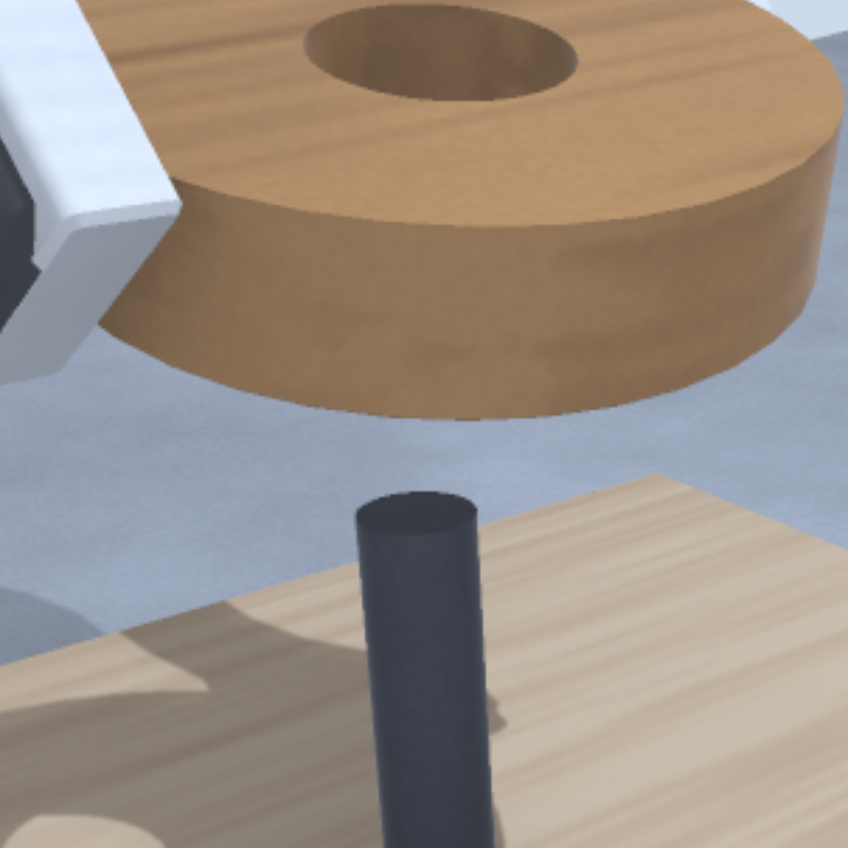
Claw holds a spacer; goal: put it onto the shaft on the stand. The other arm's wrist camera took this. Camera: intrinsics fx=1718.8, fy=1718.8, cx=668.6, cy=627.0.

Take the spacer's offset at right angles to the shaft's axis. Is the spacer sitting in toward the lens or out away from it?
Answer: out
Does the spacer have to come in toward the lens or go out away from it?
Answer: in
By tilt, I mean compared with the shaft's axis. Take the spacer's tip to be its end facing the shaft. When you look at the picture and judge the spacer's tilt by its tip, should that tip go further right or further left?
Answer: The tip should go further right.
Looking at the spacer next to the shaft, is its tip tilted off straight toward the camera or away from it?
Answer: Its tip is tilted off away from the camera.
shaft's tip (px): [416, 512]
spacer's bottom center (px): [438, 224]
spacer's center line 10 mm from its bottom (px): [441, 69]
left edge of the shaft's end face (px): [354, 516]
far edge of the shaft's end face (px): [415, 491]
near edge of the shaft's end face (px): [416, 535]
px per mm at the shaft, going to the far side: 5.6
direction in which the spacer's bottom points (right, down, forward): [-0.10, 0.79, 0.61]
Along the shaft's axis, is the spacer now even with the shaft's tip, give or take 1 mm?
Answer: no
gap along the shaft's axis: 17 mm
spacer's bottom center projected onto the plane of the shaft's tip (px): [454, 482]
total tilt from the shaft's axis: 14°
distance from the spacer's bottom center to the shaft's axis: 6 mm
